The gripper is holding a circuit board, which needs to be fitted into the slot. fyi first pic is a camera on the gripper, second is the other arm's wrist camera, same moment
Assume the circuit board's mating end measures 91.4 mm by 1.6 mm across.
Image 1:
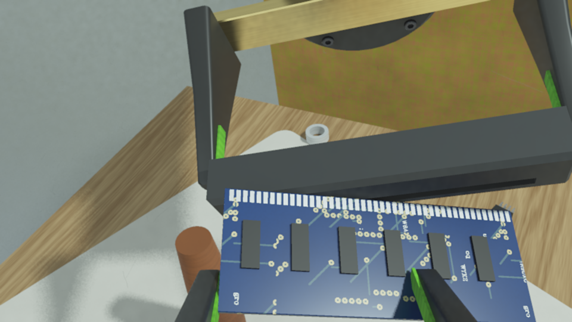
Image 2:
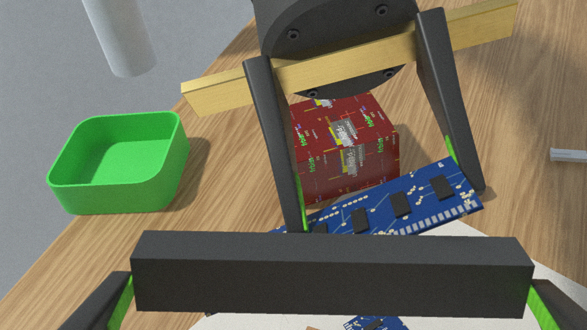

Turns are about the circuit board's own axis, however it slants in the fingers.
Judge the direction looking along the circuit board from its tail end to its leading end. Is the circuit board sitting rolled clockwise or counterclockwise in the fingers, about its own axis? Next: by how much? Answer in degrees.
Clockwise, 10.6 degrees
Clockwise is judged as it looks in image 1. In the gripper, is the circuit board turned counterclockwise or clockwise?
Clockwise
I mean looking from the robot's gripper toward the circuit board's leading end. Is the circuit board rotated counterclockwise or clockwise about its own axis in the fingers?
Clockwise
